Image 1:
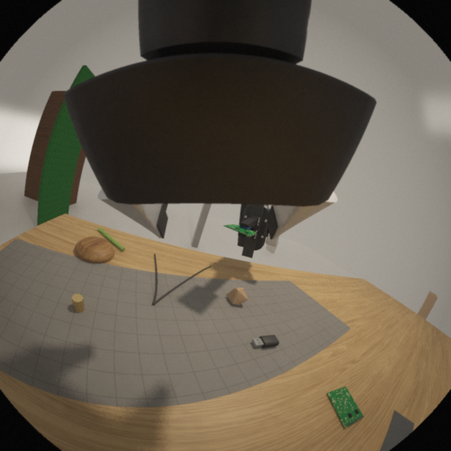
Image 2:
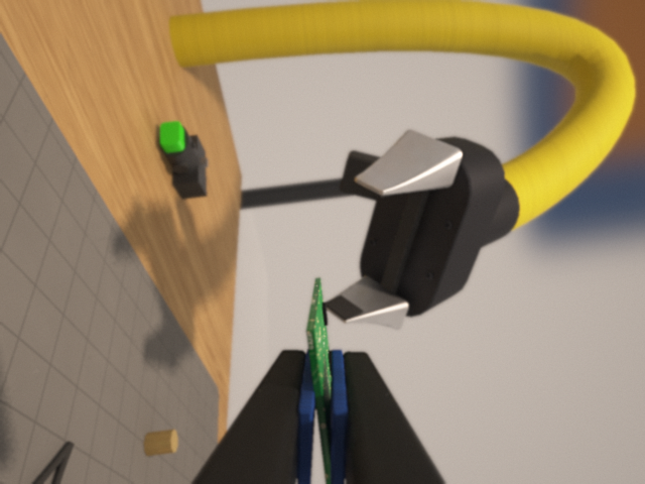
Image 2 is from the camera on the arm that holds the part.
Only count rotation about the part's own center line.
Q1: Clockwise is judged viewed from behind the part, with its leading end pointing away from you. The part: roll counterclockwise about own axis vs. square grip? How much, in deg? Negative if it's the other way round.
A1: 8

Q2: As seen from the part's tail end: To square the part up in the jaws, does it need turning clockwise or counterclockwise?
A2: clockwise

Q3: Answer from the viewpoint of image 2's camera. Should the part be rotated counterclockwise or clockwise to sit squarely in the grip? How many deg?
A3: clockwise, 8°

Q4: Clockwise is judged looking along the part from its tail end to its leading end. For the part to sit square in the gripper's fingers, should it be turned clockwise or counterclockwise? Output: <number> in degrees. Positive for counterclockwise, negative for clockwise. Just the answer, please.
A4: -8
